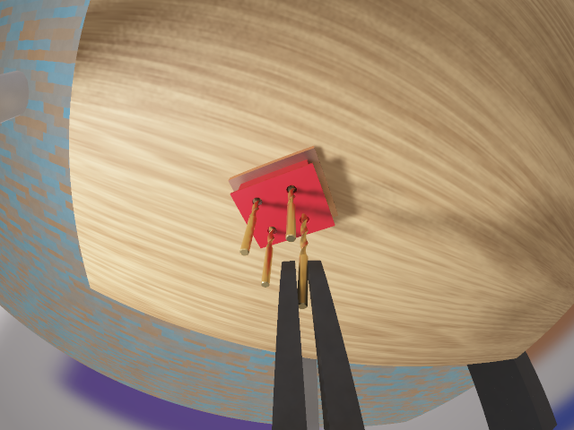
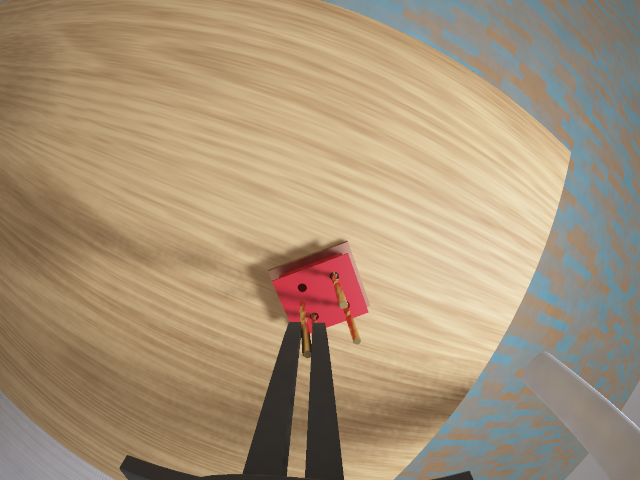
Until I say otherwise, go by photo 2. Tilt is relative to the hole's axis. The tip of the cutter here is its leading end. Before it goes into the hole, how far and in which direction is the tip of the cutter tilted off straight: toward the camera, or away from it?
3° away from the camera
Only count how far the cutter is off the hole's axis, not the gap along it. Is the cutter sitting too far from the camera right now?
Yes
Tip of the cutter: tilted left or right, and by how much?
Left by 3°
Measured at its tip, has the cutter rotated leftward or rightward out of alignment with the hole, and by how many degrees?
Leftward, 3°
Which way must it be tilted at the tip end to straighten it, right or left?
right
